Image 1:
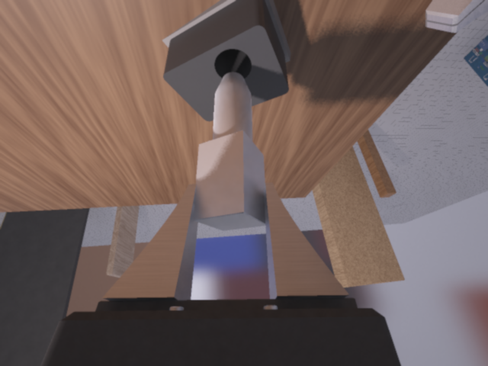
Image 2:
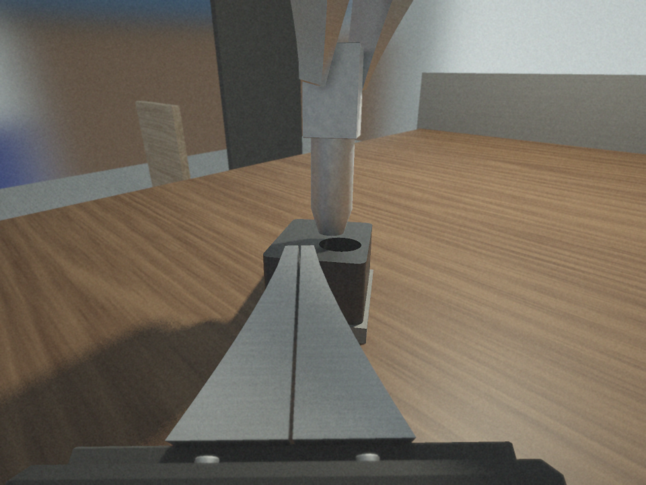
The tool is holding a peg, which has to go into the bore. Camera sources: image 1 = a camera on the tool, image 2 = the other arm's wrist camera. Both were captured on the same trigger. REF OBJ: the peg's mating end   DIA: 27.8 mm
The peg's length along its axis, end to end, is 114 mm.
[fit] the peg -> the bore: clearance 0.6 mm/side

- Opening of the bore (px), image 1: (233, 66)
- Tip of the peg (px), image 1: (233, 81)
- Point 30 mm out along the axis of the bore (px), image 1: (232, 95)
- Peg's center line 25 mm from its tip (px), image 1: (233, 106)
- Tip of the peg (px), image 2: (331, 231)
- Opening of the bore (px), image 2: (340, 244)
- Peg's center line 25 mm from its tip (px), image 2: (331, 196)
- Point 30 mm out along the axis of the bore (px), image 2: (341, 201)
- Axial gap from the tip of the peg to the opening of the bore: 7.3 mm
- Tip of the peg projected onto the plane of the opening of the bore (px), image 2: (330, 241)
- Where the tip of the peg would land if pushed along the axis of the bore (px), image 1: (233, 75)
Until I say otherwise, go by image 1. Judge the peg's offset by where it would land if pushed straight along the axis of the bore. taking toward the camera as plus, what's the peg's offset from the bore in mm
-7.8 mm
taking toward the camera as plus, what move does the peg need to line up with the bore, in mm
+7.8 mm
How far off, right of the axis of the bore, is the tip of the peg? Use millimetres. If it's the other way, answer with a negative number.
0.3
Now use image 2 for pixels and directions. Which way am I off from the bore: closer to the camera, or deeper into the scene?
Deeper into the scene.
